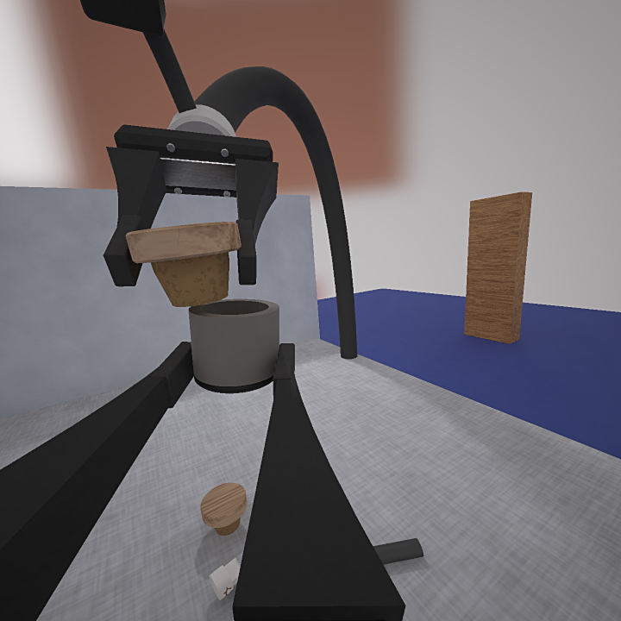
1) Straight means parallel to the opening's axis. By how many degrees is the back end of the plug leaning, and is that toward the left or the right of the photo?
8°, toward the left.
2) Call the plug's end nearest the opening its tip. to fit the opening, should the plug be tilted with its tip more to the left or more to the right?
left
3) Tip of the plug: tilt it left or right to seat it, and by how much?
Left by 8°
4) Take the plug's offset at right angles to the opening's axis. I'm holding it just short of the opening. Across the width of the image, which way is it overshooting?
To the left.
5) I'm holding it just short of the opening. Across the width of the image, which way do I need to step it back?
To the right.
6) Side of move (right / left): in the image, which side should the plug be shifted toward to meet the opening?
Right
